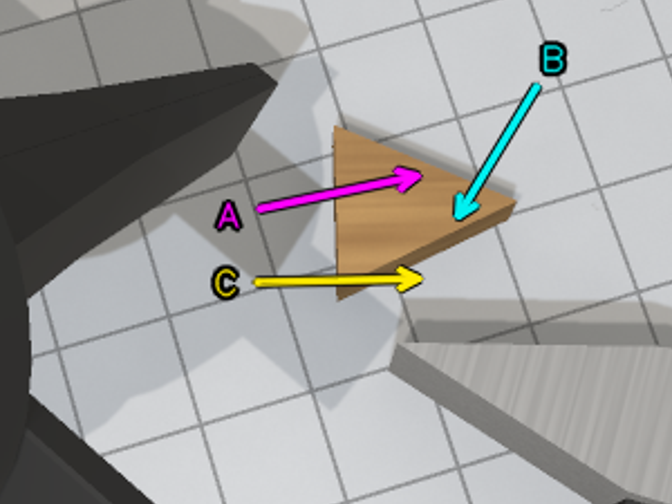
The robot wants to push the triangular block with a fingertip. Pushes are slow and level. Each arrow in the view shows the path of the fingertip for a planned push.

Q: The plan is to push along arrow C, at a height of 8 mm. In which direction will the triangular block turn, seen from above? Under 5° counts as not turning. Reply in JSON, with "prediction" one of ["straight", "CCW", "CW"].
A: {"prediction": "CCW"}

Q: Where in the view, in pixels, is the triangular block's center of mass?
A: (394, 213)

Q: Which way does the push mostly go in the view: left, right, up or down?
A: right

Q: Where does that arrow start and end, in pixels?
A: From (257, 282) to (418, 278)
